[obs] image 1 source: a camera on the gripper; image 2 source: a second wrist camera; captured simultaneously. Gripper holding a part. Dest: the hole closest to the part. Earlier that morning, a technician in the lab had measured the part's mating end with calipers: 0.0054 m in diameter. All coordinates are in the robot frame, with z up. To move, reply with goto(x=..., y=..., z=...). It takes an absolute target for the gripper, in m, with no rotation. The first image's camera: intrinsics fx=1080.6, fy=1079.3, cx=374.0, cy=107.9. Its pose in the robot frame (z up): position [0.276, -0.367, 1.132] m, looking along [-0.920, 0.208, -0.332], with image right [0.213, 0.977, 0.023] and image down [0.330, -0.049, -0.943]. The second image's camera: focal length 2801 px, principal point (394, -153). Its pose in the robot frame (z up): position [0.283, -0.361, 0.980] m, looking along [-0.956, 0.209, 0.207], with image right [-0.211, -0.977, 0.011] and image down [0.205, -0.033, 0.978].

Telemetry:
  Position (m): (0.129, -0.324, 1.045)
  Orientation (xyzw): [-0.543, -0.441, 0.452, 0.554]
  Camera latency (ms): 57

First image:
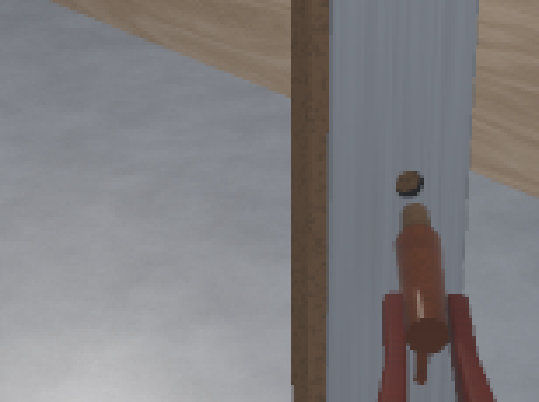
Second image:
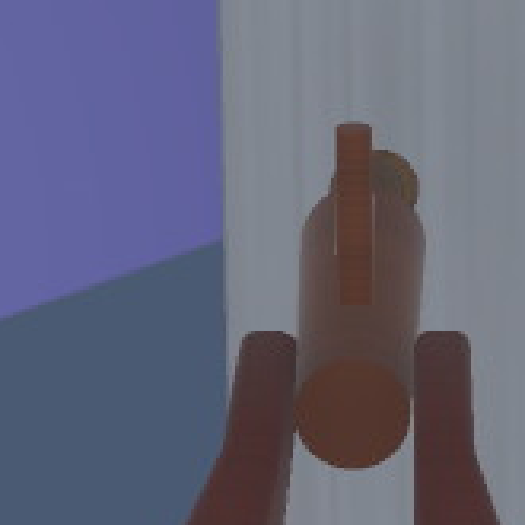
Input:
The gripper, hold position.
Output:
goto(x=0.129, y=-0.324, z=1.045)
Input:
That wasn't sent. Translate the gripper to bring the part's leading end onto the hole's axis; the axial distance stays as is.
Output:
goto(x=0.129, y=-0.323, z=1.048)
